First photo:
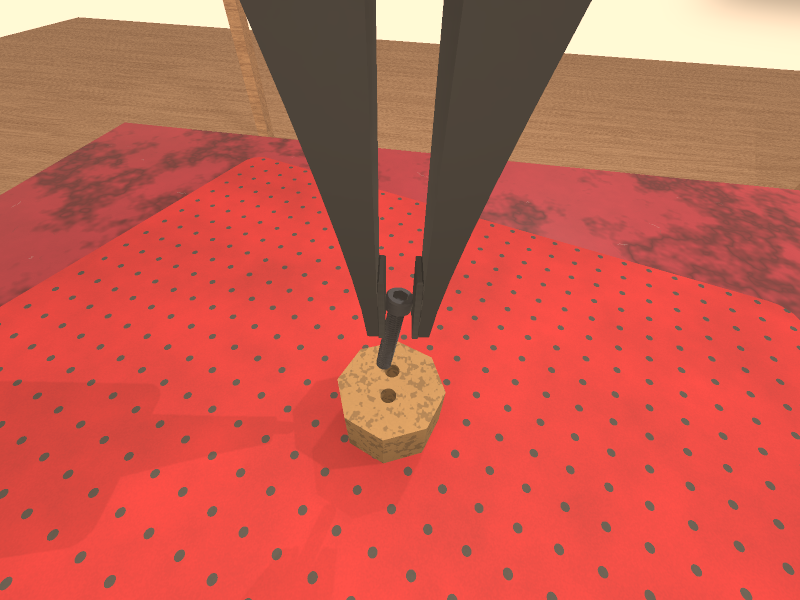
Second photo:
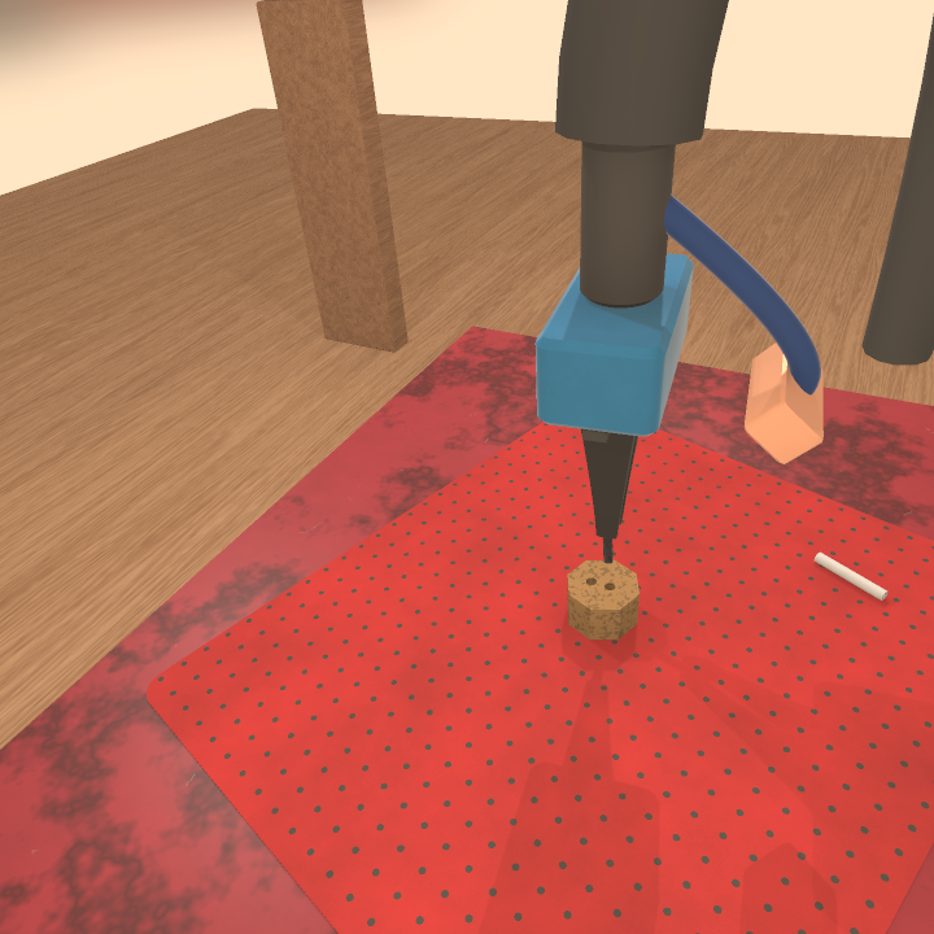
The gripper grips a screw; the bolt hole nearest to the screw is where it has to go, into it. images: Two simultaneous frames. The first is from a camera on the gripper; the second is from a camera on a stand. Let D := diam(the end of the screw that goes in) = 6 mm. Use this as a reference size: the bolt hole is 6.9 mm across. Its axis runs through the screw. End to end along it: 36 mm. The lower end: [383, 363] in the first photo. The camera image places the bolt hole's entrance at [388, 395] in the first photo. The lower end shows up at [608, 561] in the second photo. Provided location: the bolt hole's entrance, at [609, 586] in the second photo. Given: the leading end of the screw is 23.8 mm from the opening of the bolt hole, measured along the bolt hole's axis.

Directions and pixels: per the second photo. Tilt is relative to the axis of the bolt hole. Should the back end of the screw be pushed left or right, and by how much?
Right, 4.3°

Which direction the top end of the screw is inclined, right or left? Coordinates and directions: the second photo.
It is inclined to the left.

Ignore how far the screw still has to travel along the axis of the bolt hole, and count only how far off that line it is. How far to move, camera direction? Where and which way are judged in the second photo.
1.7 mm away from the camera.

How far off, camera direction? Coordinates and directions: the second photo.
1.7 mm too close to the camera.

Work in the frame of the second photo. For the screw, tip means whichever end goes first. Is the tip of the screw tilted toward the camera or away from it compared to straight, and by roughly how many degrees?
Toward the camera, 9.8°

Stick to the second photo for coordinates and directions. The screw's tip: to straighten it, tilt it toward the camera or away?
Away, by 9.8°.
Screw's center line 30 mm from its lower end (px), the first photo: [397, 308]
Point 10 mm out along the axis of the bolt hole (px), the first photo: [388, 384]
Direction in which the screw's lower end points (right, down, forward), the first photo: [-0.18, 0.73, 0.66]
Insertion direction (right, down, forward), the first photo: [-0.03, 0.67, 0.74]
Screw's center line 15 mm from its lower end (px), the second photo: [607, 541]
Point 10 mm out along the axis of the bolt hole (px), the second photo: [610, 575]
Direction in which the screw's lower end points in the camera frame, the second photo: [0.11, 0.89, 0.45]
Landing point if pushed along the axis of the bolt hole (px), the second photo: [607, 588]
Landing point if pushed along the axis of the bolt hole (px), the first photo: [383, 392]

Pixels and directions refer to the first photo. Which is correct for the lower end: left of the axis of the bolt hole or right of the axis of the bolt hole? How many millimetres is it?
Left, 1.9 mm

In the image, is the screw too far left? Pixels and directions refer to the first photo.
Yes
